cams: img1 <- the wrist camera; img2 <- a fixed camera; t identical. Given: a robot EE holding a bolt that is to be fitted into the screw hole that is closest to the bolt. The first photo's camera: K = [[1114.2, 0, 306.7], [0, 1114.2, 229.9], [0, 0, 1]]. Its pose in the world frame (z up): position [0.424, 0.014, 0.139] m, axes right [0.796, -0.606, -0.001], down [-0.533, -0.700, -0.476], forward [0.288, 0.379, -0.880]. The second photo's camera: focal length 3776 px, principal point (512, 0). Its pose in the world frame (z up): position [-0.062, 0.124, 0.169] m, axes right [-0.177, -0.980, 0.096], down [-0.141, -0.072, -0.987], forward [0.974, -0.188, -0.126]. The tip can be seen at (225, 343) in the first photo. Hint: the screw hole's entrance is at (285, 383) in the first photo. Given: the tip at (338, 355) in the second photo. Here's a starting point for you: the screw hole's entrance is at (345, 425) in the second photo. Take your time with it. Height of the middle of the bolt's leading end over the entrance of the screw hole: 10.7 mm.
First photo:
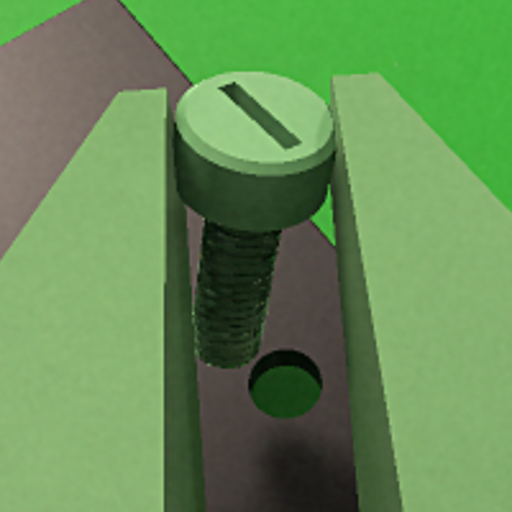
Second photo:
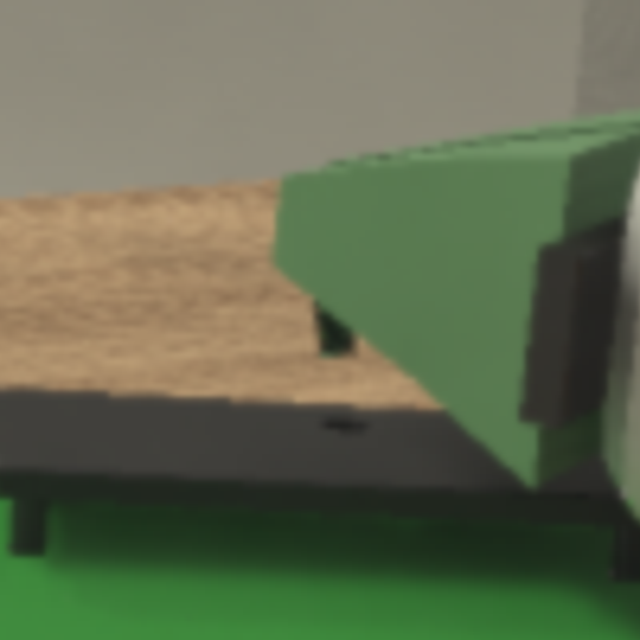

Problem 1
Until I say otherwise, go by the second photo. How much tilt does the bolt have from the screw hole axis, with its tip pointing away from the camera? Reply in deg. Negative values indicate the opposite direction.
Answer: -17
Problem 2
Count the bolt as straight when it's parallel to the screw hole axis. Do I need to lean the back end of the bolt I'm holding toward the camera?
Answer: Yes.
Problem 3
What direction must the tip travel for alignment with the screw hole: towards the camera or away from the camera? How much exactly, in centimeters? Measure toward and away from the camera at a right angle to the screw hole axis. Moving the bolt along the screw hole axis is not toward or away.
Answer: away, 0.44 cm
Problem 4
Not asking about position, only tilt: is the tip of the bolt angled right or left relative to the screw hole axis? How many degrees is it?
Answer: right, 12°
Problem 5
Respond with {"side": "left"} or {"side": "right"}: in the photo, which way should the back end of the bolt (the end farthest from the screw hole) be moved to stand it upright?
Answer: {"side": "right"}
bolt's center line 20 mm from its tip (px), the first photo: (253, 156)
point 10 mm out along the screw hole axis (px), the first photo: (283, 341)
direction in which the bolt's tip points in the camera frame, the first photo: [-0.15, 0.73, 0.67]
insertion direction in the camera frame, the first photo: [0.00, 0.48, 0.88]
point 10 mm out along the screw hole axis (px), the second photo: (351, 354)
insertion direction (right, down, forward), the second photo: [-0.10, 0.99, 0.13]
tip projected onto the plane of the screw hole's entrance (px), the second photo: (331, 431)
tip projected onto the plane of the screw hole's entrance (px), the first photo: (232, 388)
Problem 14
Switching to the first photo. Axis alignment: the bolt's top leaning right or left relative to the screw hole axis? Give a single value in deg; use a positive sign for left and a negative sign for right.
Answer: -11
